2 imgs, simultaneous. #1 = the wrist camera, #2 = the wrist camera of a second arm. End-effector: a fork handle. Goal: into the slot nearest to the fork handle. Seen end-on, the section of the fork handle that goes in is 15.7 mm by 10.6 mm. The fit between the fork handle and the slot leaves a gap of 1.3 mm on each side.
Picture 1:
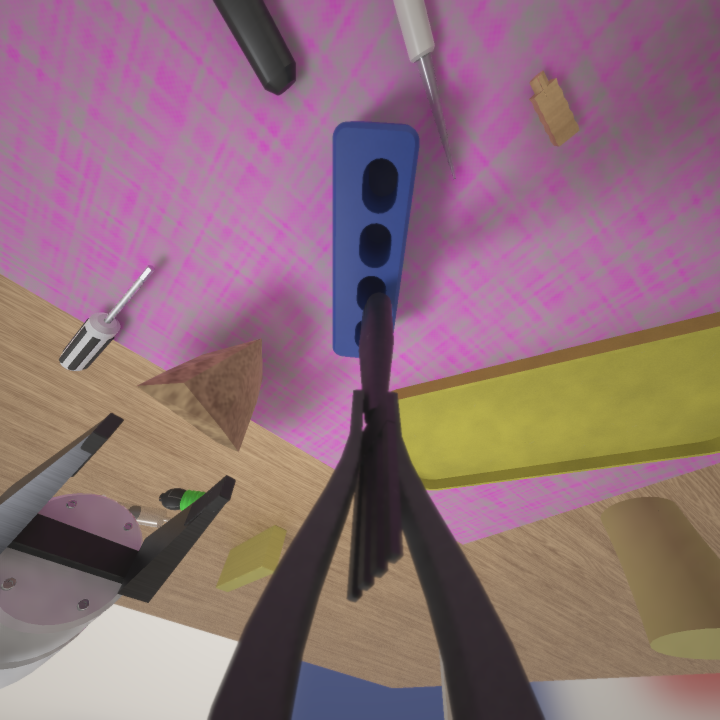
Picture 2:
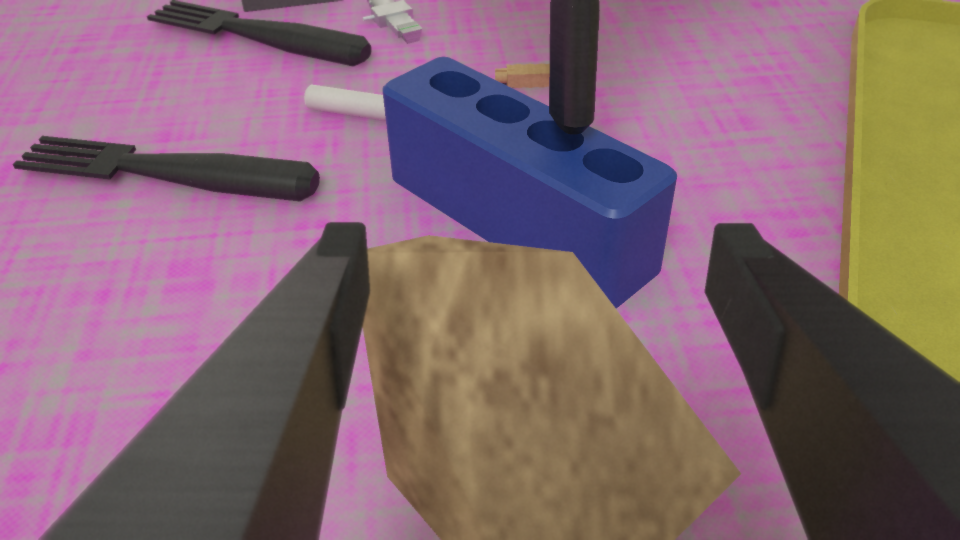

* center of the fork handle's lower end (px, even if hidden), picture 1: (376, 305)
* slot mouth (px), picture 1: (371, 295)
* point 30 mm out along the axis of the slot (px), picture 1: (365, 329)
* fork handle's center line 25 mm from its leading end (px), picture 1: (376, 331)
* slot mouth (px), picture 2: (555, 135)
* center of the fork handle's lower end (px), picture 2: (570, 127)
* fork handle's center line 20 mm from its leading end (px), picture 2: (572, 63)
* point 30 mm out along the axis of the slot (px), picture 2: (559, 43)
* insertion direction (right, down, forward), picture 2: [0.02, 0.73, 0.68]
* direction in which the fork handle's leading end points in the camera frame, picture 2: [0.04, 0.79, 0.62]
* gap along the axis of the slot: 3 mm
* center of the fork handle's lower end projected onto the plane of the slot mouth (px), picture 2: (570, 135)
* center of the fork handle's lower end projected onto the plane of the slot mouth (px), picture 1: (377, 302)
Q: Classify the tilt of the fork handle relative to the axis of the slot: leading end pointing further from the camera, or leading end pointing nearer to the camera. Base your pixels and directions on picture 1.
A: further
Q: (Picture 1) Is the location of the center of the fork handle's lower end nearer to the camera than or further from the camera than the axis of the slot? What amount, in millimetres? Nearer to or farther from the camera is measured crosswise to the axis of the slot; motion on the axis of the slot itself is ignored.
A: 3 mm further
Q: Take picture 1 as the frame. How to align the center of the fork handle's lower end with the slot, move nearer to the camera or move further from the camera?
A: nearer
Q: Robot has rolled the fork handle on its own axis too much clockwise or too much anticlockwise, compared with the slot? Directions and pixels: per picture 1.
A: clockwise
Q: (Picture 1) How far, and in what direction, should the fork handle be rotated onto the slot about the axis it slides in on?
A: 19 degrees counterclockwise
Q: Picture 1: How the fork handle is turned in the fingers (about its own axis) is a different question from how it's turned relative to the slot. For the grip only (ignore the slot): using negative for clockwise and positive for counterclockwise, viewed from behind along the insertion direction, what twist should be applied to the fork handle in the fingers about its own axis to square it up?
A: 19°
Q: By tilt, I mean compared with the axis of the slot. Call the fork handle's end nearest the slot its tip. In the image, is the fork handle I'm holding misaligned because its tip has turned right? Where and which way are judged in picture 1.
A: No
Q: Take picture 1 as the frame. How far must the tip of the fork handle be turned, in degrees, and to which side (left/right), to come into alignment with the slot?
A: 2 degrees, right
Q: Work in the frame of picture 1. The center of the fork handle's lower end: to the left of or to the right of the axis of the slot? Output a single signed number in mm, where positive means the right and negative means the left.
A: 3
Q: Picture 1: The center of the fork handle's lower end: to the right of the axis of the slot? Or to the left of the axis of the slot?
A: right
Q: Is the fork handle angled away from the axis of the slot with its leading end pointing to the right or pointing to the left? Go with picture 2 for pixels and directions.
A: right
